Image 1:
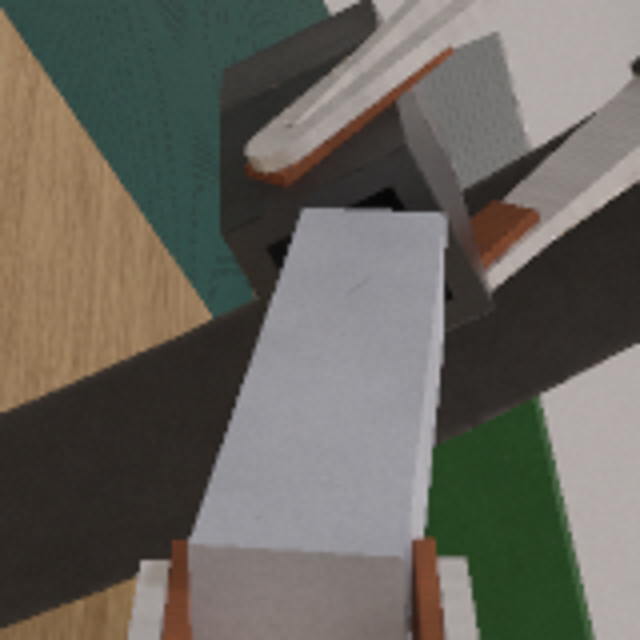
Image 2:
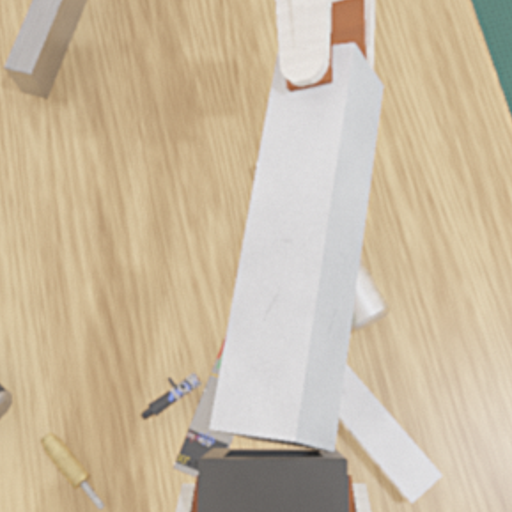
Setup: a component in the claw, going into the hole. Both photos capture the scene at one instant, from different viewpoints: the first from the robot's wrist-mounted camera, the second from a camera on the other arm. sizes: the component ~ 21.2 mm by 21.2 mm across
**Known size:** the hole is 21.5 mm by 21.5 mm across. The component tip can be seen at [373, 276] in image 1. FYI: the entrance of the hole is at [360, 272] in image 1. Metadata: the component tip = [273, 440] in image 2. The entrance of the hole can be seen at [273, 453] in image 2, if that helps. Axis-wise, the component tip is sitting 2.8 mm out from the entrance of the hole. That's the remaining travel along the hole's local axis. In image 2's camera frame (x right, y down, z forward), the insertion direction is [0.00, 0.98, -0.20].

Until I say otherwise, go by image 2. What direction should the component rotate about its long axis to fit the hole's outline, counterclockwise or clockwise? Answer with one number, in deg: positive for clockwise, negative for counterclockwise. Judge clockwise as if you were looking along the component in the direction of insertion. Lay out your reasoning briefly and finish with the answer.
Across its leading end, its midline runs from [233, 435] to [315, 446]
Matched to the hole, that would run from [227, 433] to [319, 448]
So it's rolled about 27° clockwise
So: -27
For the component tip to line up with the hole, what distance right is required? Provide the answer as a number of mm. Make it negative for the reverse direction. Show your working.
Leading end at [273, 440], hole at [273, 453]
Gap along the axis ≈ 2.8 mm
Pushed straight in, it lands at [273, 453]
Its miss has a component of 0.7 px left
Scale that way ≈ 4.42 px/mm
Offset = 0.7 / 4.42 = 0.2 mm
So: 0.2
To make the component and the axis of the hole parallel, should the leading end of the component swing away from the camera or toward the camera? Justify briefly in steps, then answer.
If it were straight, the component would be seen about 87° from end-on
It's seen about 93° from end-on
Its back end leans 93 - 87 = 6° away from the camera, so its leading end points toward the camera
So: away
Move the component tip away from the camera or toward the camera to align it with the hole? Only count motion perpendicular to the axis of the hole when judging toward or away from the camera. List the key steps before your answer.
Image 2: leading end at [273, 440], hole at [273, 453]
Image 1: leading end at [373, 276], hole at [360, 272]
Let g be the gap along the axis, d the offset away from image 2's camera, and s the offset to the right in image 2
s ≈ -0.1 mm
In image 2 it looks 2.7 mm out along the axis: 1.0 g + 0.07 d = 2.7
In image 1 it looks 1.9 mm across the axis (right is positive): -0.95 d - 0.33 s = 1.9
Solving: g = 2.8 mm, d = -2.0 mm
So: away
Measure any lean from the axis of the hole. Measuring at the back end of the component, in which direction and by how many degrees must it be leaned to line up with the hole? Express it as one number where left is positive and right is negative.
+9°
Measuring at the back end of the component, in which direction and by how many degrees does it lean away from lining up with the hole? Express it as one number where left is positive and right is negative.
-9°
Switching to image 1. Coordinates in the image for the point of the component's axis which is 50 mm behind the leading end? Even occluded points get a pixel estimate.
[341, 432]
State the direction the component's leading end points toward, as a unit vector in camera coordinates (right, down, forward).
[0.11, -0.23, 0.97]
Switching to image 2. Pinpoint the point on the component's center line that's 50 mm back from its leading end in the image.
[306, 232]
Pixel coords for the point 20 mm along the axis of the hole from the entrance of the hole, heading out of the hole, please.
[273, 364]
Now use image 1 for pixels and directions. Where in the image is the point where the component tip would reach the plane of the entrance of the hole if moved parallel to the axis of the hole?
[372, 268]
